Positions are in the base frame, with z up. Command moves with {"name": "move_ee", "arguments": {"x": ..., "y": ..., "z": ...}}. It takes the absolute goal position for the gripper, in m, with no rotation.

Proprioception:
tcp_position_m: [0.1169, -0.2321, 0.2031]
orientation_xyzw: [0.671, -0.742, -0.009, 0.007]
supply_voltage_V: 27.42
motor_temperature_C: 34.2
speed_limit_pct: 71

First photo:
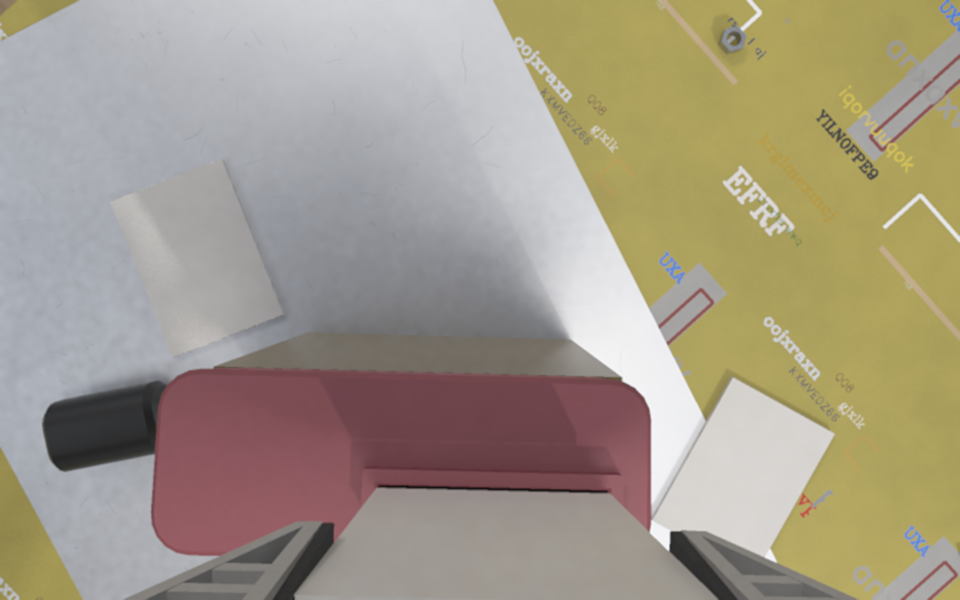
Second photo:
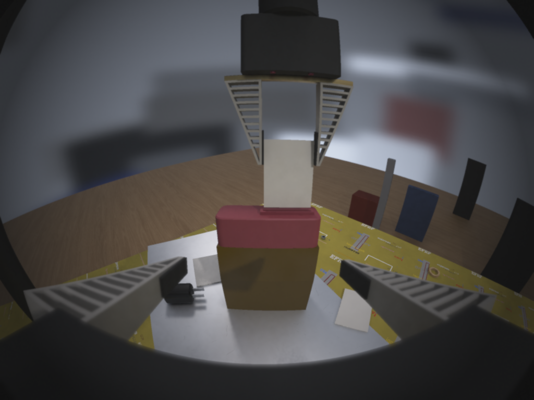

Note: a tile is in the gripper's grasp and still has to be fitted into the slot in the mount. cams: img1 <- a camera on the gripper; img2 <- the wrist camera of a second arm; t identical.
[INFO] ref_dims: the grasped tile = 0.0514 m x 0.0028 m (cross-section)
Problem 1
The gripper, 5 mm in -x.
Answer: {"name": "move_ee", "arguments": {"x": 0.1119, "y": -0.2321, "z": 0.2031}}

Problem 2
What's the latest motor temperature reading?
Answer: 34.2 C
